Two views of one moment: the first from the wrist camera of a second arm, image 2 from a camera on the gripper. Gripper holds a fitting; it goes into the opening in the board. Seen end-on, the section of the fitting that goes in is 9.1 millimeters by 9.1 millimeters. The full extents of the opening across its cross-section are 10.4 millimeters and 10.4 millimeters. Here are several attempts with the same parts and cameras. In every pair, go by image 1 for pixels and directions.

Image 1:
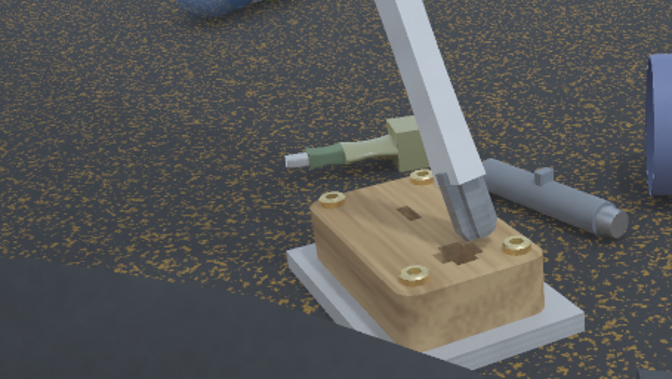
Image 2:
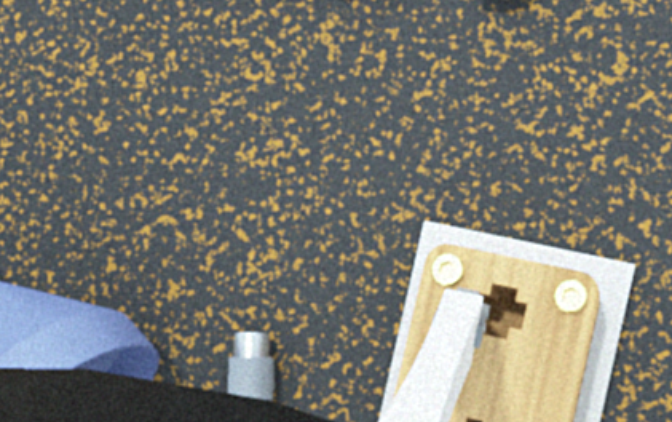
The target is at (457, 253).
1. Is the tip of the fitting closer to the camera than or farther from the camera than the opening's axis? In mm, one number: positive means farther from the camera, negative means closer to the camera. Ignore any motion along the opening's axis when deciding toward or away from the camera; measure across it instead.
3

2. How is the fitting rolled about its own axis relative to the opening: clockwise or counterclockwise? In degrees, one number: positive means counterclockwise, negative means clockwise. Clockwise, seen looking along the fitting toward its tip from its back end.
0

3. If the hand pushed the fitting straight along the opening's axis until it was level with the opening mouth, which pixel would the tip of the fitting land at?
(480, 244)

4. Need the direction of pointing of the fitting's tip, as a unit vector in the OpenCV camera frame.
[0.32, 0.93, 0.19]

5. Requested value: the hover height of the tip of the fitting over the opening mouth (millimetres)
2 mm

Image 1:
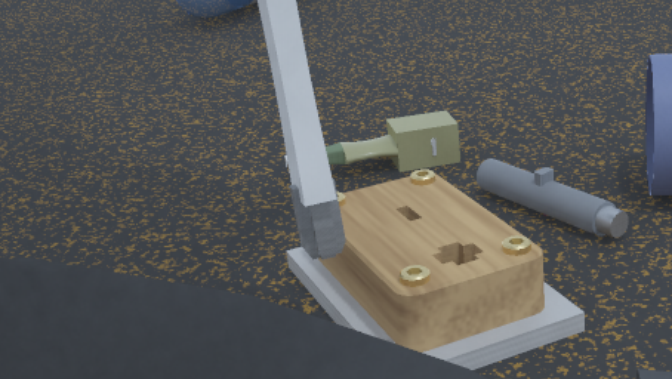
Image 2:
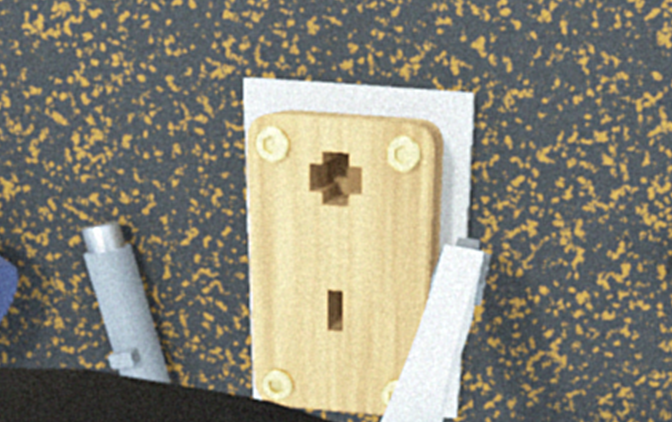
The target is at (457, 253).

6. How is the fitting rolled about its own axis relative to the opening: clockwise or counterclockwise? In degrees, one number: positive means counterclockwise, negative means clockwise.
-7

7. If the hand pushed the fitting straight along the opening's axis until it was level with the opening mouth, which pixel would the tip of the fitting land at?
(327, 263)

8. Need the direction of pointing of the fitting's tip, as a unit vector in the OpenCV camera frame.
[0.12, 0.94, 0.31]

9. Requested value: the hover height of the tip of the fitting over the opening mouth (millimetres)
2 mm

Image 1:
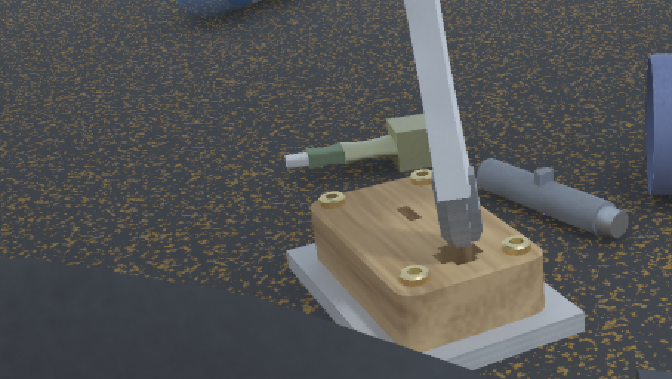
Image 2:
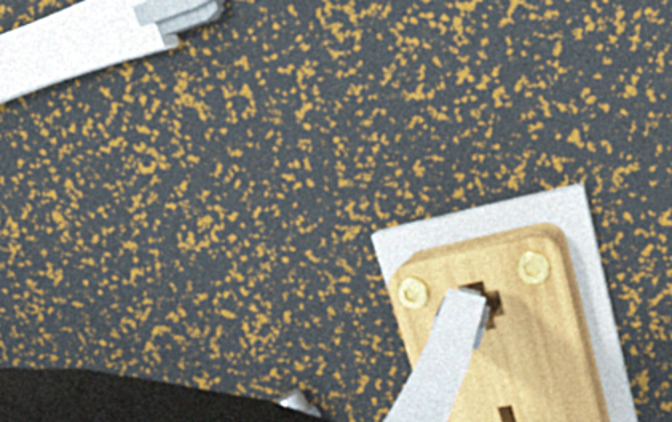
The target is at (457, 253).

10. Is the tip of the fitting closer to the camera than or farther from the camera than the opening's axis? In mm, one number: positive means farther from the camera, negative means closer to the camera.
-1

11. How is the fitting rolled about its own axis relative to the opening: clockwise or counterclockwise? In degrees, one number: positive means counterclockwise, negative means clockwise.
-28

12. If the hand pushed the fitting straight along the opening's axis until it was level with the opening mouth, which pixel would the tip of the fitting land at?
(465, 254)

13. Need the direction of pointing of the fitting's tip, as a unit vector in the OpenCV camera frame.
[0.13, 0.87, 0.48]

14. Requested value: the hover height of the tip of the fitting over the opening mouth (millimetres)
4 mm

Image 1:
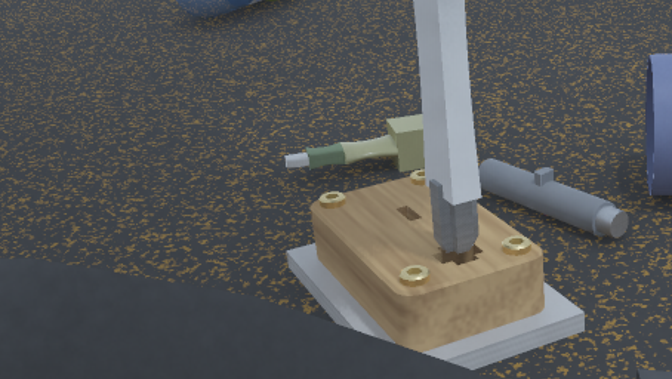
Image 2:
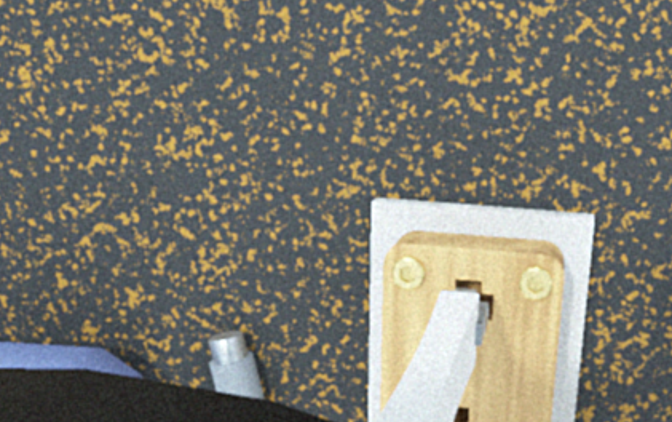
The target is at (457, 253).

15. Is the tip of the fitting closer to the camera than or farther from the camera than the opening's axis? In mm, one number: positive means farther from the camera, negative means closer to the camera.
0

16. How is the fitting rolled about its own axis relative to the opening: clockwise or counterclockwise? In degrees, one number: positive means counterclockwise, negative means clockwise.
0

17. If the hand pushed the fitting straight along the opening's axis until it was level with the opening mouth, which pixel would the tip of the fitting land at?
(457, 253)

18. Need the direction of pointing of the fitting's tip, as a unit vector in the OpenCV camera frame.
[0.04, 0.90, 0.44]

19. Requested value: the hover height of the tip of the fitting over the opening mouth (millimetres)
2 mm

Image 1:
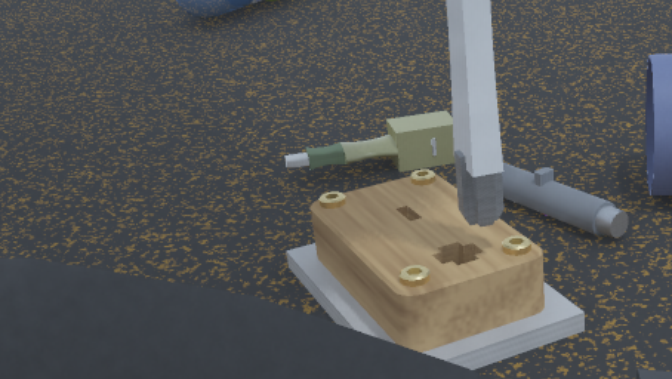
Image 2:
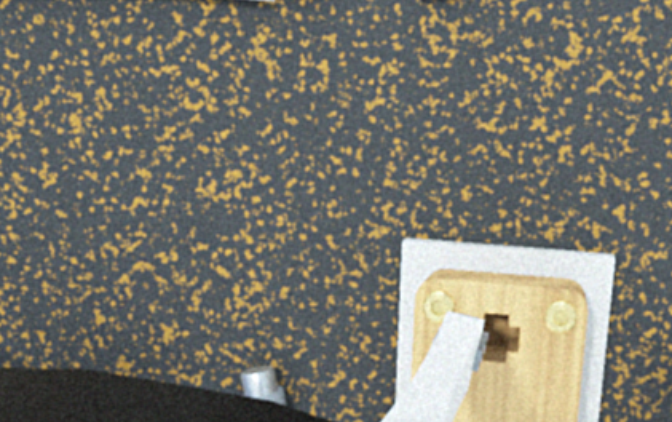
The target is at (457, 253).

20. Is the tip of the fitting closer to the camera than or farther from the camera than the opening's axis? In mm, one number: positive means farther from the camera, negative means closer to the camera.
1

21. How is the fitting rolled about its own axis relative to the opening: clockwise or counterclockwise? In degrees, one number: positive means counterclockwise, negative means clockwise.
-10

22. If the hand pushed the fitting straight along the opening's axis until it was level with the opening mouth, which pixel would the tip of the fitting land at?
(483, 250)

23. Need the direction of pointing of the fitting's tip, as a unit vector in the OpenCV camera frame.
[0.04, 0.90, 0.44]

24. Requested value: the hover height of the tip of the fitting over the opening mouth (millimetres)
7 mm

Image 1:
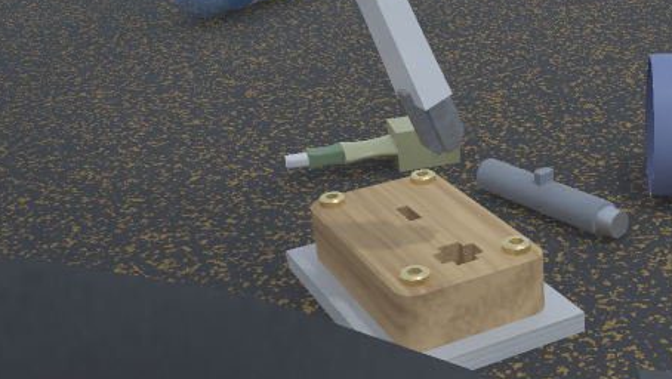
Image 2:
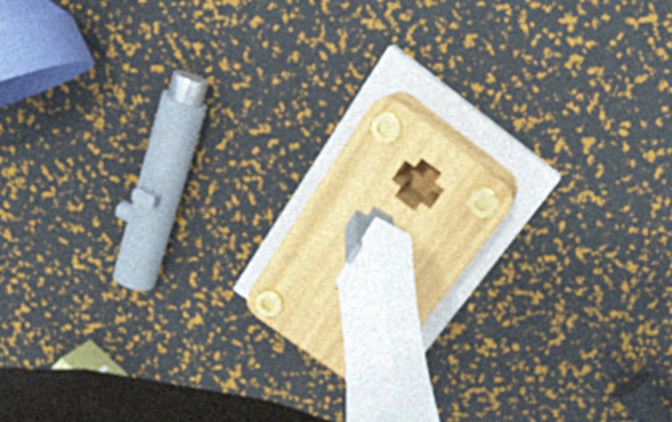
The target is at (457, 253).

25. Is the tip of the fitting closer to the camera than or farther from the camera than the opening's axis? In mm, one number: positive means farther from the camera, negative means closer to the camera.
5

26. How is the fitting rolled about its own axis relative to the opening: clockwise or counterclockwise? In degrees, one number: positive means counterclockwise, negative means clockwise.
2

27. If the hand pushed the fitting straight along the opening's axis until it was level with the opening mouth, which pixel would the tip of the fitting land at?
(454, 243)

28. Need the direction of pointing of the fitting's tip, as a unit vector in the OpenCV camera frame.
[0.33, 0.76, 0.56]

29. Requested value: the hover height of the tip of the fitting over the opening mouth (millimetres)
24 mm
